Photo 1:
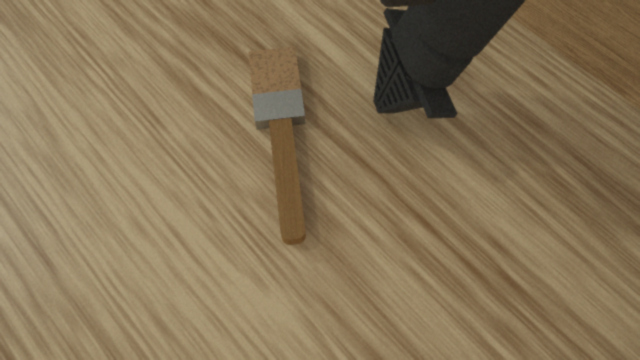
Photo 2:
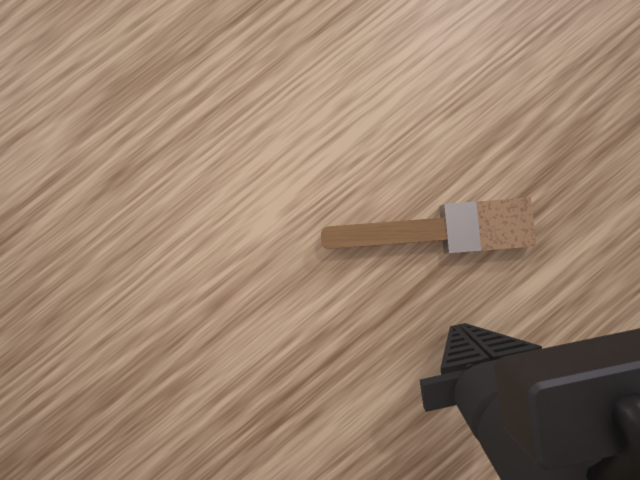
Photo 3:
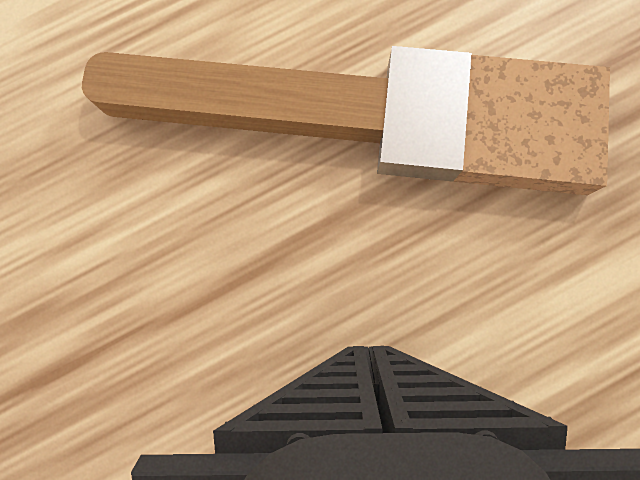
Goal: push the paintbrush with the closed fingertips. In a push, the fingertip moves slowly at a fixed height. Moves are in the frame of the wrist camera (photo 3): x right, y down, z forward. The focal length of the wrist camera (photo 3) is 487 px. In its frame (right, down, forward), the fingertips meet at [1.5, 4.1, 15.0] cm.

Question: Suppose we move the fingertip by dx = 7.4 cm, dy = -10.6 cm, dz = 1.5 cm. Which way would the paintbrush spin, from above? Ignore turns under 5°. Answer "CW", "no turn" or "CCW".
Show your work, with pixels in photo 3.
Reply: The push goes from [368, 371] to [583, 45].
In photo 3, it goes mostly up.
The center of mass is at [382, 111].
The push's line passes right of the center of mass.
Pushing up, right of the center of mass, turns it counterclockwise.
Answer: CCW
